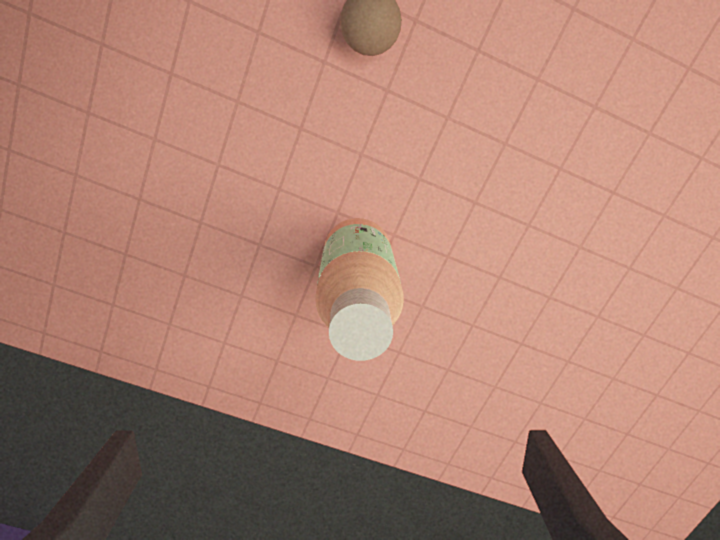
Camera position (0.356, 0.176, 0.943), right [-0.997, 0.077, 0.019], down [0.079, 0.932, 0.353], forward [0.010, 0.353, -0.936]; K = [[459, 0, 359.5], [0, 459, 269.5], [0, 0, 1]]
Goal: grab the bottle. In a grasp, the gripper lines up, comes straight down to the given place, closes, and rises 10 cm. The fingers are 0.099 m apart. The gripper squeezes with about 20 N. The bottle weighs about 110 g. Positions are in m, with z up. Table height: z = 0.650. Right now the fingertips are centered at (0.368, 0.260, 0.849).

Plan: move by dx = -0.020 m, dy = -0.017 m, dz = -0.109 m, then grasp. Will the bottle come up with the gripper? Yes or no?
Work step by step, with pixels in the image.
Open fingertips: (274, 250) and (486, 251)
Their height above the table: 0.090 m
Way in: clear.
Between the pads: nothing. They close 0.005 m to the side of it.
Answer: No
